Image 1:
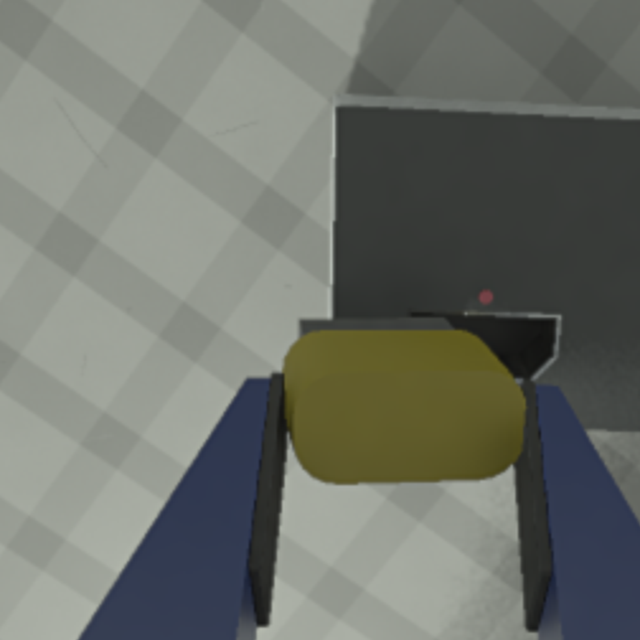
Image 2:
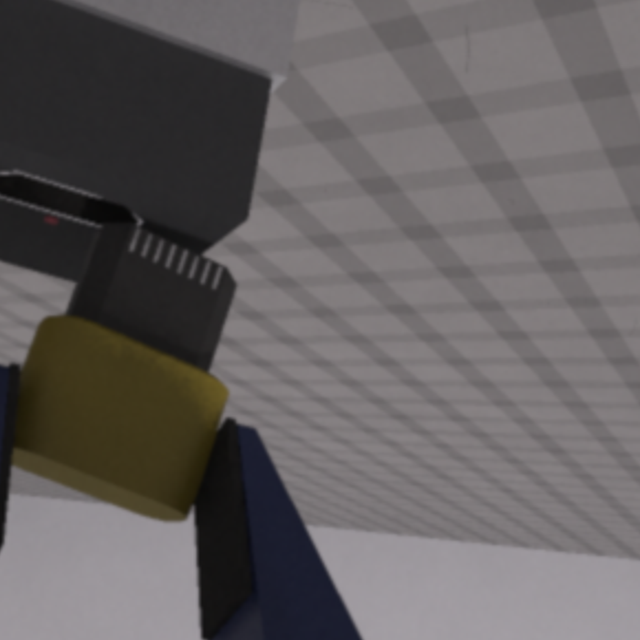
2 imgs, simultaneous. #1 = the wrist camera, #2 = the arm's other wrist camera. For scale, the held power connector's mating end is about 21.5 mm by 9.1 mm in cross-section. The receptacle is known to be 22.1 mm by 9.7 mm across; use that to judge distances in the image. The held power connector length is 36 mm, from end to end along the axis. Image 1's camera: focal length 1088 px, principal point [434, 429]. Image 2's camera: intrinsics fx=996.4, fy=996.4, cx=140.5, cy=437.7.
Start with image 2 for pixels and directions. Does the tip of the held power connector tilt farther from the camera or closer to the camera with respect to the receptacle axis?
Farther
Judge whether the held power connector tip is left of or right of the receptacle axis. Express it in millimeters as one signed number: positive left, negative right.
-16.3
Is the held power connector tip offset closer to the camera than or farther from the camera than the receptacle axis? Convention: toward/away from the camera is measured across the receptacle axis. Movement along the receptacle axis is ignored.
Farther
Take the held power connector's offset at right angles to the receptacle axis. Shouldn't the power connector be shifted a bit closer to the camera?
Yes
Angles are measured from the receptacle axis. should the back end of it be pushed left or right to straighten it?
right
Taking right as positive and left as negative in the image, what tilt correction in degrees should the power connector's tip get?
-8°
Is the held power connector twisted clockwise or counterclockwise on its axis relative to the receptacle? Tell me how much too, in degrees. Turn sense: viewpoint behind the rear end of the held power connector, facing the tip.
0 degrees
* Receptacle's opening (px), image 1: [482, 346]
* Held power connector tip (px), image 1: [371, 347]
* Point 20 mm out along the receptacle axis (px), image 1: [494, 380]
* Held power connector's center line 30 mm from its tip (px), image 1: [404, 412]
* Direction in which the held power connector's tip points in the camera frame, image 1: [-0.19, -0.33, 0.93]
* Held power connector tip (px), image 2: [170, 255]
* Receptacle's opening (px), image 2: [63, 201]
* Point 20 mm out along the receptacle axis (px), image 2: [35, 336]
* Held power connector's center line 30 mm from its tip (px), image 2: [104, 446]
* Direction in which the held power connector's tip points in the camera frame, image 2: [0.31, -0.92, 0.24]
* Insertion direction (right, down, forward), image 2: [0.18, -0.97, 0.17]
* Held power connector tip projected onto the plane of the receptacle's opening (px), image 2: [174, 234]
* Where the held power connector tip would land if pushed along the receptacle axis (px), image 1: [371, 343]
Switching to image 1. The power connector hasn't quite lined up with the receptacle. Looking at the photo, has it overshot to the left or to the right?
It has overshot to the left.
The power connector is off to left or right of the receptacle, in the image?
Left
